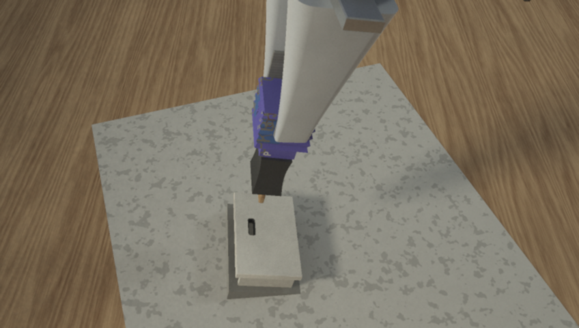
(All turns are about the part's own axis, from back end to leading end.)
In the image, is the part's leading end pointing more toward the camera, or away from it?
away
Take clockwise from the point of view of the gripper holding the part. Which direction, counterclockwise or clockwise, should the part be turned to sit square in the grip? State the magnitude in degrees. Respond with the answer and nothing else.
counterclockwise, 5.4°
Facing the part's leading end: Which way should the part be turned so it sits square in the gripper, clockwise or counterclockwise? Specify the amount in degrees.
clockwise, 5.4°
